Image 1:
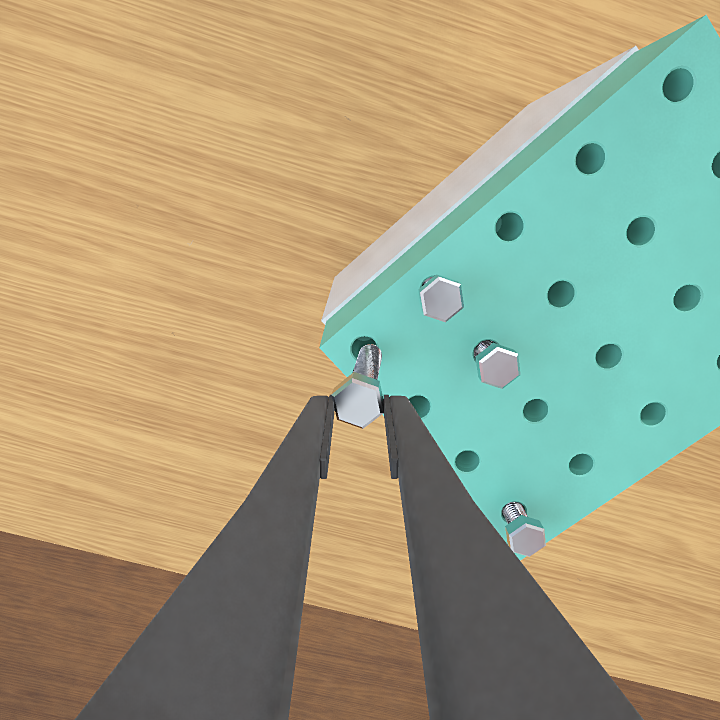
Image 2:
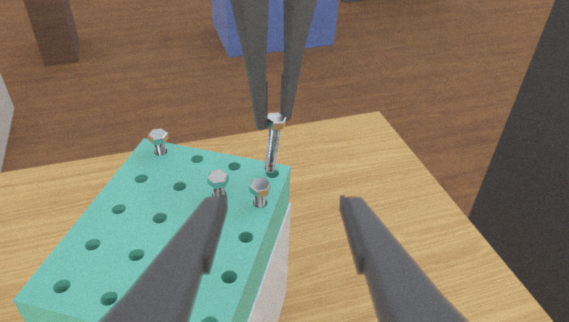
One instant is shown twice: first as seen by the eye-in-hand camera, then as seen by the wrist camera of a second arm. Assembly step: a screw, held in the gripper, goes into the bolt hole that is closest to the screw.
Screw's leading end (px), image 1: x=370, y=354
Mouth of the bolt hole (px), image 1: x=364, y=349
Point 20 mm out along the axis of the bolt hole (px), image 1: x=365, y=367
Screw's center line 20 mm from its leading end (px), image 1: x=365, y=374
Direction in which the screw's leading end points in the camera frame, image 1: [0.10, -0.29, 0.95]
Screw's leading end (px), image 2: x=269, y=169
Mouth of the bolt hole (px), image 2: x=272, y=173
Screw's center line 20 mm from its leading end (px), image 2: x=272, y=146
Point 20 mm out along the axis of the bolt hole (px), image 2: x=272, y=151
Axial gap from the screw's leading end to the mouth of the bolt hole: 4 mm
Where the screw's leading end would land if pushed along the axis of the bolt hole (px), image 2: x=269, y=173
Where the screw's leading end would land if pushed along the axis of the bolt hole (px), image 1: x=370, y=351
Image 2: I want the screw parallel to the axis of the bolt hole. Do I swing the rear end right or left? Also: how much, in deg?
5° left
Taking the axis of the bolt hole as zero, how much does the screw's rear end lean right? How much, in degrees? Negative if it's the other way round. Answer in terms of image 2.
5
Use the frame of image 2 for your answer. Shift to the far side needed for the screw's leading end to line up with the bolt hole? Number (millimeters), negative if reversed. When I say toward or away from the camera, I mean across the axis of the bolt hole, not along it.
1
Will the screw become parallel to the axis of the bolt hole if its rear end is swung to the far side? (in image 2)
No
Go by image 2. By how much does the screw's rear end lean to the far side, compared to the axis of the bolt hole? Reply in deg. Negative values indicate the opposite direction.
3
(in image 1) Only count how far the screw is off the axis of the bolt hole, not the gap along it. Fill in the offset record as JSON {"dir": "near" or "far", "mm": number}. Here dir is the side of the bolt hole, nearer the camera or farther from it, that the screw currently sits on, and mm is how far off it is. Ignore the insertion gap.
{"dir": "far", "mm": 1}
